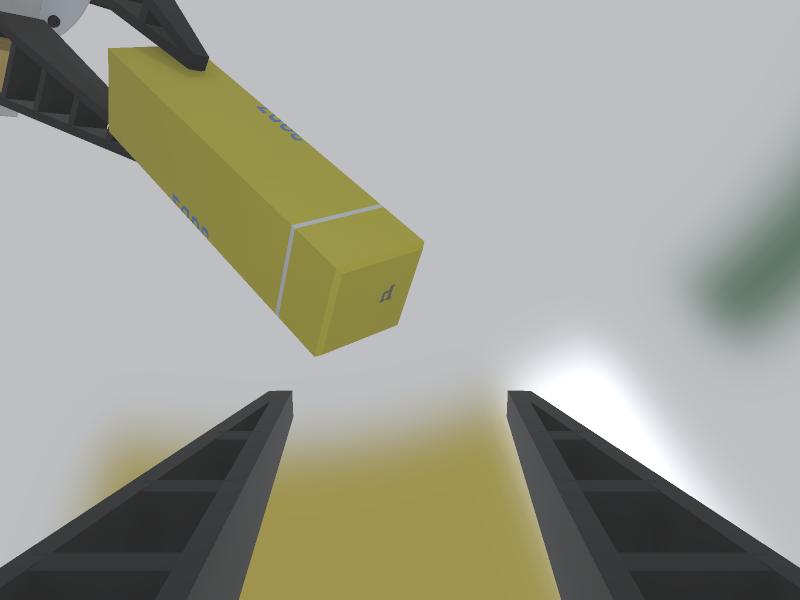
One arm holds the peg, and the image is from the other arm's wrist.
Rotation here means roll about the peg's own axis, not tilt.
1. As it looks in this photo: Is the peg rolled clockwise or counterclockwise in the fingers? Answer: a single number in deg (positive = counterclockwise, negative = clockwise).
15

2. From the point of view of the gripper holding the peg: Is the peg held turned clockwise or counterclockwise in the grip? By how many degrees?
15° clockwise
